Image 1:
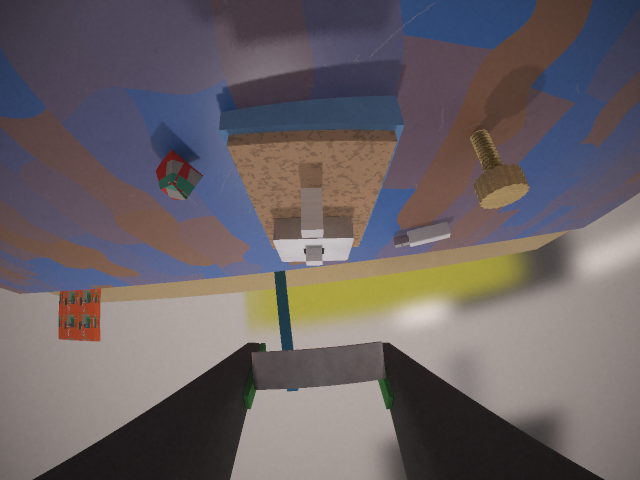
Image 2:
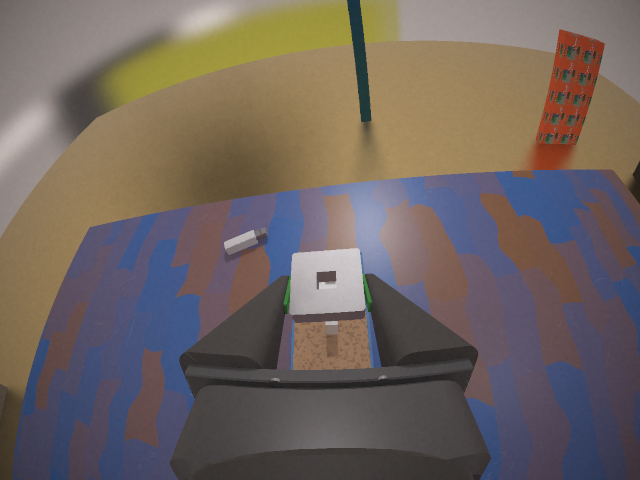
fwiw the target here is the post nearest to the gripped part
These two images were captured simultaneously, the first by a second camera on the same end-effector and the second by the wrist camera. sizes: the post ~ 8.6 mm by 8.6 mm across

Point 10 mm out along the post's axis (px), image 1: [312, 258]
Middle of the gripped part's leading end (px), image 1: [317, 348]
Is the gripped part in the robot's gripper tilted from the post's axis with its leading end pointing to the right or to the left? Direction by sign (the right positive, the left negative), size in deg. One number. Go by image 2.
4
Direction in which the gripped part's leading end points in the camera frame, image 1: [-0.09, -0.93, 0.36]
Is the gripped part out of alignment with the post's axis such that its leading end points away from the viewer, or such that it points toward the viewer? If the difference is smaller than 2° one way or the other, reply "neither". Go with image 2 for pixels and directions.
neither
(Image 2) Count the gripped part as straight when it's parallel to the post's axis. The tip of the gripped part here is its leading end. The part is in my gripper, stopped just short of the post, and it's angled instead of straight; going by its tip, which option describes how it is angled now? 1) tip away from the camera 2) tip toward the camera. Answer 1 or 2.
1
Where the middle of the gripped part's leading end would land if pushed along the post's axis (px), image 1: [314, 232]
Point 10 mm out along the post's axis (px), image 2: [331, 313]
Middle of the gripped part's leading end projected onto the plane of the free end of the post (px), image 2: [330, 321]
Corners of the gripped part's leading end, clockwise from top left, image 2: [295, 263], [359, 259], [365, 319], [293, 323]
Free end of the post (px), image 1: [312, 233]
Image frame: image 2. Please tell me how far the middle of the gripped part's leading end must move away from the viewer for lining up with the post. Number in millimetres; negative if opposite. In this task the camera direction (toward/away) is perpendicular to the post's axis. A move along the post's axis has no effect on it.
1.3
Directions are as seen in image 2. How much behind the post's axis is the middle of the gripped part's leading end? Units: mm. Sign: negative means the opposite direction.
-1.3
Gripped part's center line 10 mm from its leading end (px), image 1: [319, 376]
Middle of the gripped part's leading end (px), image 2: [328, 289]
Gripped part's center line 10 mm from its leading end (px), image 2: [326, 281]
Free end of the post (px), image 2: [331, 319]
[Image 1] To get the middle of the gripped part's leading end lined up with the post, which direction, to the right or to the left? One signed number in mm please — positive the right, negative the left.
-0.8
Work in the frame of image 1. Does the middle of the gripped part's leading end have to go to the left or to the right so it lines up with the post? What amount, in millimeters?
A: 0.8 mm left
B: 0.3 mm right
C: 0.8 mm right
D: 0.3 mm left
A
